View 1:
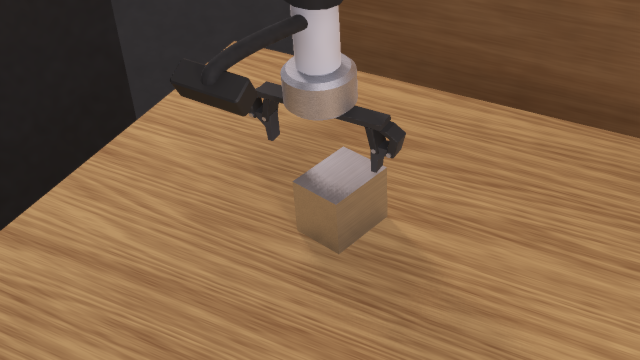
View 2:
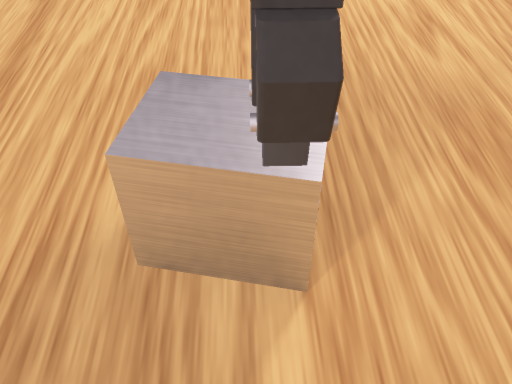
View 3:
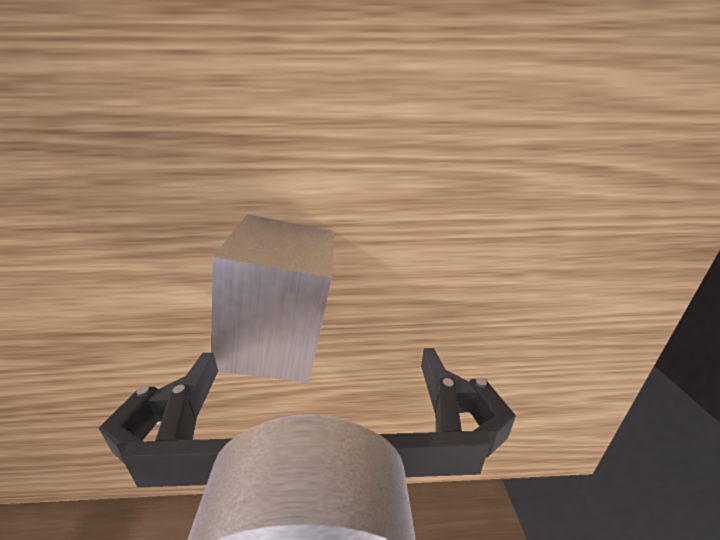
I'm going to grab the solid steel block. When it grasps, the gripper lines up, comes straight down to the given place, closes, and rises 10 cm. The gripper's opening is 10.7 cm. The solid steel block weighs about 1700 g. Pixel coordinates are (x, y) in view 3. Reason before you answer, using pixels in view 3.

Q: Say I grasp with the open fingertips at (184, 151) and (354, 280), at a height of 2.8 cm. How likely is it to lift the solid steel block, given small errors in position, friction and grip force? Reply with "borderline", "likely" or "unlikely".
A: Way in: clear.
The fingers overlap it by 3.1 cm from their tips.
They meet a corner or a slope.
That's too steep for friction to hold.
Answer: unlikely
